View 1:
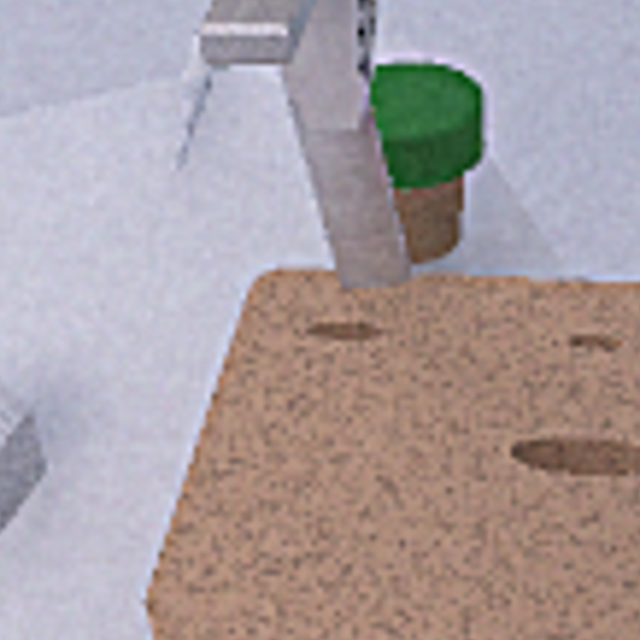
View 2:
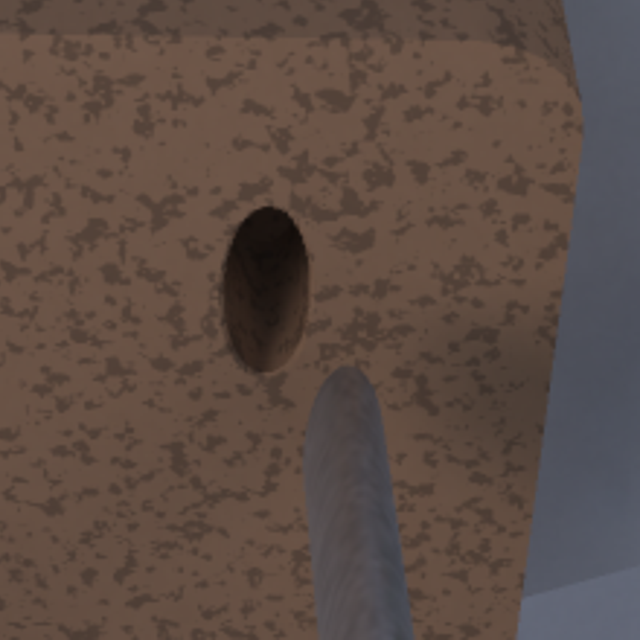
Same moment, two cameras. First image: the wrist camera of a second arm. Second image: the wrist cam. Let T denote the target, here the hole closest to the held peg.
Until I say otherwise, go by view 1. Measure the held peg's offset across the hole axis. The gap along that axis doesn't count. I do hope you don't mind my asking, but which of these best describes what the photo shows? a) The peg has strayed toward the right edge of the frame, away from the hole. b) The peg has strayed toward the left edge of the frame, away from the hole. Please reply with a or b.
a
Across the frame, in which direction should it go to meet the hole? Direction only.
left
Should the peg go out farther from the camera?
No
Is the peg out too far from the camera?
Yes
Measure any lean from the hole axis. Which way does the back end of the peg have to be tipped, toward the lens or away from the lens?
Toward the lens
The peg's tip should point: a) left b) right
a
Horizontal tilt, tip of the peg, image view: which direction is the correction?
Left
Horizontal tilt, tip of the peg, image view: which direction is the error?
Right
